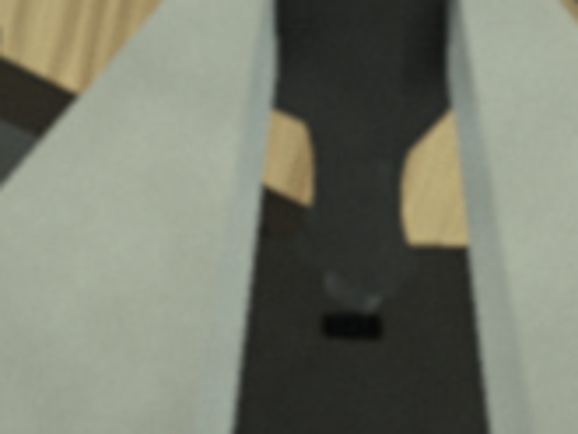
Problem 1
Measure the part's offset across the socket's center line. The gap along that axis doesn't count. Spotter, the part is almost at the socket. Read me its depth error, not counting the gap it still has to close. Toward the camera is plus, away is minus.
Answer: +2.4 mm
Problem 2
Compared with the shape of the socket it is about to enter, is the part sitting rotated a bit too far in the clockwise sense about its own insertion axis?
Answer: Yes
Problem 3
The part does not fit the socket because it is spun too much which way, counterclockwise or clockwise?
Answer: clockwise
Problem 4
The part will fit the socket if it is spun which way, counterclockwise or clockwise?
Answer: counterclockwise
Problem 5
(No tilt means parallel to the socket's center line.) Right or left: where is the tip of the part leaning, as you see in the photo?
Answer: left
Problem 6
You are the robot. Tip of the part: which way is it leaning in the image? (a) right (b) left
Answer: b
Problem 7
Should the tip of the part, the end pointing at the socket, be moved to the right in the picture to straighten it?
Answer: Yes
